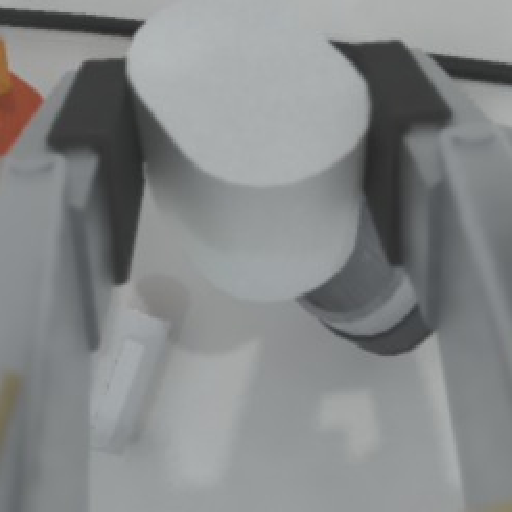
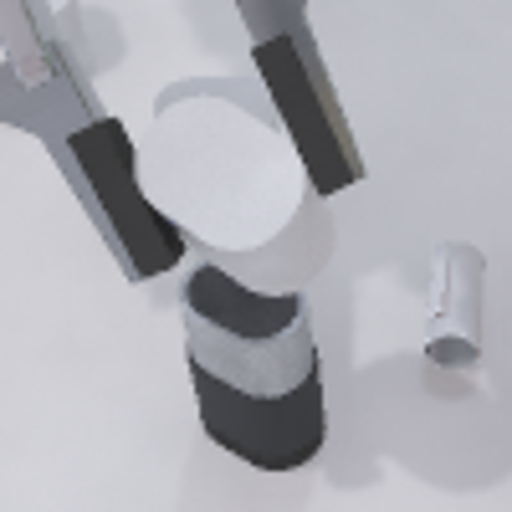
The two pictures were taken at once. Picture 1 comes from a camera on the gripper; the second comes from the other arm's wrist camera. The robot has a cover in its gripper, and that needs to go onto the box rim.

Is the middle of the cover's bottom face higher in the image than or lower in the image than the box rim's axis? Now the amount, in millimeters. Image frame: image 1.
higher, 1.2 mm

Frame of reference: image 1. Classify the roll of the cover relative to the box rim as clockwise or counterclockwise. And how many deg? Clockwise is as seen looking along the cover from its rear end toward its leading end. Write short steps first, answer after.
Across its leading end, its midline runs from (179, 244) to (319, 166)
Matched to the box rim, that would run from (182, 248) to (316, 163)
So it's rolled about 4° clockwise
Answer: clockwise, 4°

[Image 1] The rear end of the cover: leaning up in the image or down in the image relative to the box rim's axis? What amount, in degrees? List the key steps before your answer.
Leading end at (251, 204)
20 mm back along its center line: (247, 121)
If it were straight, that would be at (206, 168)
The difference has a component of 46.7 px up in the image
At about 7.16 px/mm, that's 46.7 / 7.16 = 6.5 mm
Its rear end leans asin(6.5 / 20) = 19° that way, so its leading end points down in the image
Answer: up, 19°

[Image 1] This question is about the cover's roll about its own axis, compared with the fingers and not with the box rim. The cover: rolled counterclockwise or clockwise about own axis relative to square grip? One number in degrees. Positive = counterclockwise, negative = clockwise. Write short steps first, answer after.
Across its leading end, its midline runs from (179, 244) to (319, 166)
Square in the fingers, that would run from (168, 209) to (335, 198)
So it's rolled about 30° counterclockwise
Answer: 30

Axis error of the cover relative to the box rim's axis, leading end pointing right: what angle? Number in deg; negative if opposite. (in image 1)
-15

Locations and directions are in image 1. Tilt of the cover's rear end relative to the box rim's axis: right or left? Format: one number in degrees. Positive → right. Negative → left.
15
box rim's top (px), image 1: (325, 239)
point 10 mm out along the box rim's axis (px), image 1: (311, 227)
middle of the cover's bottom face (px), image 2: (260, 226)
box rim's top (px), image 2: (242, 297)
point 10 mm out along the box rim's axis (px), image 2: (237, 267)
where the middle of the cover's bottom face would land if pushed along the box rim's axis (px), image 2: (270, 296)
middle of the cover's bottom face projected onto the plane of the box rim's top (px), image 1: (290, 235)

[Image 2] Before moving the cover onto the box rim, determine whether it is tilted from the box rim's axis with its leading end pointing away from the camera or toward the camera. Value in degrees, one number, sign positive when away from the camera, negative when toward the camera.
21

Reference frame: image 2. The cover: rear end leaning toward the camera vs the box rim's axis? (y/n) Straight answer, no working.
yes
